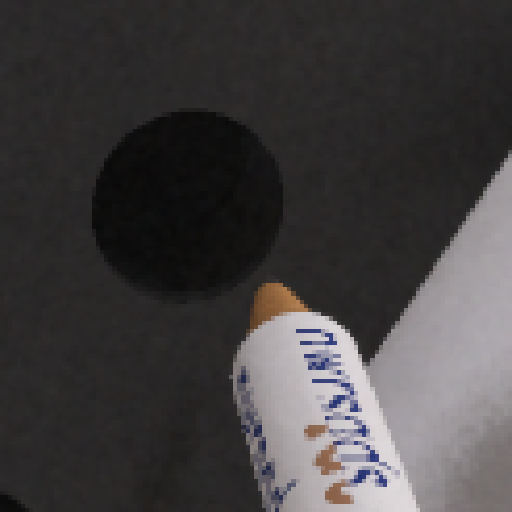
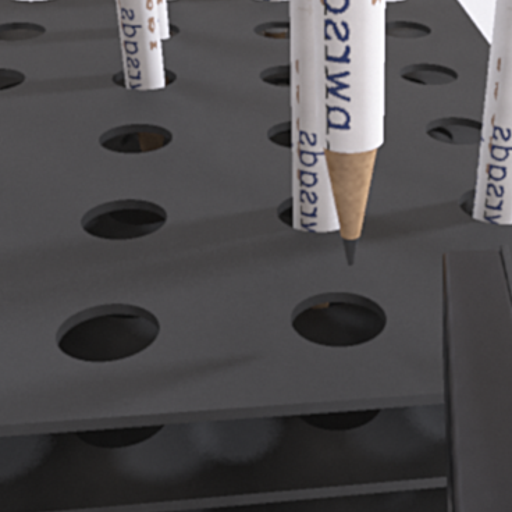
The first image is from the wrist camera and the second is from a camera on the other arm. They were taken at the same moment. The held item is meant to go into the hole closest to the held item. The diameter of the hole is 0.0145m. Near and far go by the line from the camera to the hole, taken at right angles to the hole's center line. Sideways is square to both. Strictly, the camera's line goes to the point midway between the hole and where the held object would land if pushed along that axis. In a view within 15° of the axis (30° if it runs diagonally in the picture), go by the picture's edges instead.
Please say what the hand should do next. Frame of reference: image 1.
Tilt the held item's tail end 2.2° right, pivoting on its leading end. Move the held item 0.31 cm left and 0.27 cm closer to the camera. Then guide it straight in.
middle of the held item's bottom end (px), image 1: x=264, y=277
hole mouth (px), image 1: x=187, y=208
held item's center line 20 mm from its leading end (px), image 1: x=298, y=382
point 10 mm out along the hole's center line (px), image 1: x=205, y=253
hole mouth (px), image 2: x=338, y=318
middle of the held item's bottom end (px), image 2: x=350, y=264
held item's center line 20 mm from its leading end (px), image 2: x=349, y=130
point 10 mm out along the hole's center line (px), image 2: x=339, y=261
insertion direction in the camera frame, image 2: [-0.05, 0.83, 0.55]
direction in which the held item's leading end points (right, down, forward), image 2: [-0.03, 0.85, 0.53]
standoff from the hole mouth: 1.21 cm
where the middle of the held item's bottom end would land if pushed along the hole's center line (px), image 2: x=348, y=333
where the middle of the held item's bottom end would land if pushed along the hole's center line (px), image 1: x=239, y=222
